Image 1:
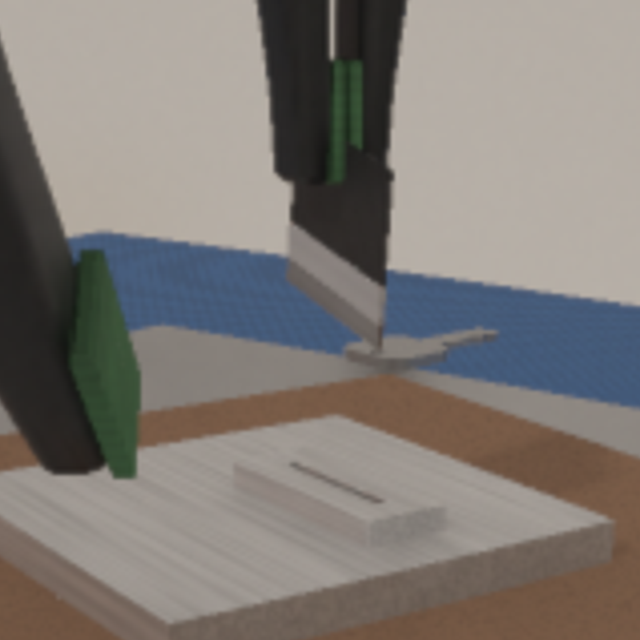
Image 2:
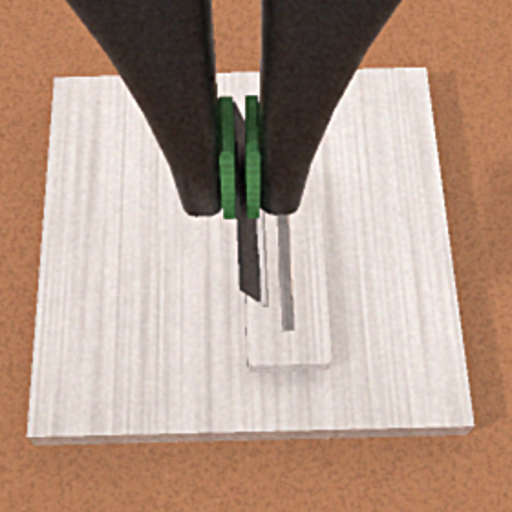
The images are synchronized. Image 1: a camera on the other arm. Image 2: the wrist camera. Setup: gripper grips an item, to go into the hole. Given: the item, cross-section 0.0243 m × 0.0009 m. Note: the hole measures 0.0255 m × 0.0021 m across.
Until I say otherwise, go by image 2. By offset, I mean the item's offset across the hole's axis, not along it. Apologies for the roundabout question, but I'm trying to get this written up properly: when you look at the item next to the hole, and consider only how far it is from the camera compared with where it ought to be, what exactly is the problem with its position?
It's too close to the camera
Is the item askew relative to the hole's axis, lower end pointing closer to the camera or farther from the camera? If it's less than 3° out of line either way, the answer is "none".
Farther
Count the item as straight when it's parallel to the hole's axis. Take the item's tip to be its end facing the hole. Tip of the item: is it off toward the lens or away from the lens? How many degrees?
Away from the lens, 16°
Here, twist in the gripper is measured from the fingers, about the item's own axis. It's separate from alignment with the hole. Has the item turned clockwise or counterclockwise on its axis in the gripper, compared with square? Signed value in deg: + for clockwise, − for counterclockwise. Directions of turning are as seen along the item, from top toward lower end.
-1
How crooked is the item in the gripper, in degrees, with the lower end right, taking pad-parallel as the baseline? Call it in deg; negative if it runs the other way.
8
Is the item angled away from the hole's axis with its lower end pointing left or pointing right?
Right
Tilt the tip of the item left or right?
Left
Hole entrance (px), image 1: (334, 481)
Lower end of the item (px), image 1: (332, 313)
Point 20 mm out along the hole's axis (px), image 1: (335, 356)
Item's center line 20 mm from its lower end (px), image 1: (339, 190)
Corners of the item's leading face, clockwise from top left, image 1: (287, 280), (291, 279), (381, 348), (376, 349)
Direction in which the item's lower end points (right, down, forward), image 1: [-0.07, 0.84, 0.55]
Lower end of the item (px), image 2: (262, 228)
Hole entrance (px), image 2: (284, 264)
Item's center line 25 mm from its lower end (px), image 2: (240, 198)
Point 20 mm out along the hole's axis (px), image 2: (288, 217)
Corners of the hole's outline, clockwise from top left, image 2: (276, 202), (287, 202), (293, 329), (282, 329)
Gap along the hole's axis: 28.2 mm
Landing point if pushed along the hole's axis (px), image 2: (261, 294)
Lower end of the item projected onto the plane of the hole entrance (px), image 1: (331, 495)
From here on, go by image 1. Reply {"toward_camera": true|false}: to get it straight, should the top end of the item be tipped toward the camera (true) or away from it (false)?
{"toward_camera": false}
